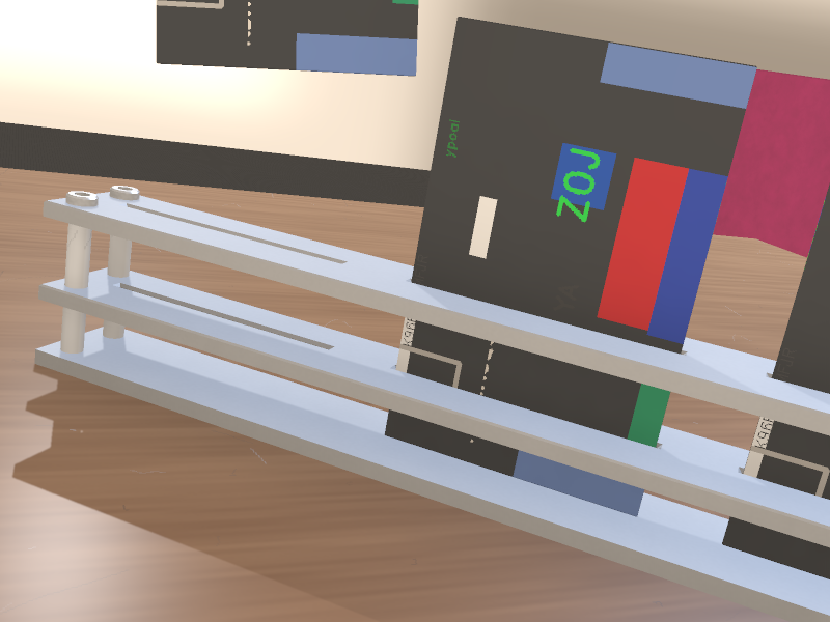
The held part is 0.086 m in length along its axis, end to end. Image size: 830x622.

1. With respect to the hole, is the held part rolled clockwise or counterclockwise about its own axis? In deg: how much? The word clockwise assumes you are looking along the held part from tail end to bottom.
counterclockwise, 26 deg
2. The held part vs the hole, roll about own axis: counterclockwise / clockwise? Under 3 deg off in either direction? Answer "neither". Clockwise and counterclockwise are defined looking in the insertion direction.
counterclockwise
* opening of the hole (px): (228, 232)
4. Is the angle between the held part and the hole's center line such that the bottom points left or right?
right
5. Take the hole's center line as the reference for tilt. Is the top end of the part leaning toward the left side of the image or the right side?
Left side
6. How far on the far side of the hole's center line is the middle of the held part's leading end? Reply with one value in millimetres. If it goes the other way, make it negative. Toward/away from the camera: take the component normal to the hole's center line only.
3
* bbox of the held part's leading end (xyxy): [163, 63, 409, 76]
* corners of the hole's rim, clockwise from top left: (126, 205), (130, 205), (339, 260), (336, 261)
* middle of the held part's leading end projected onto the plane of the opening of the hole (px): (267, 234)
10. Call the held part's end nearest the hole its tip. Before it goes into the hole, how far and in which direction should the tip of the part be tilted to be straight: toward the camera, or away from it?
11° away from the camera
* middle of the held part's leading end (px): (288, 70)
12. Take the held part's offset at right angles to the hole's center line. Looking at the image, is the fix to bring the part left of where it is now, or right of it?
The fix is to bring it left.
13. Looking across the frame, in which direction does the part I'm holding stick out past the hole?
To the right.
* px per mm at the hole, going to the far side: 1.1
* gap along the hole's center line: 36 mm
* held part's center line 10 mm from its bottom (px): (288, 21)
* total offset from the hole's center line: 9 mm
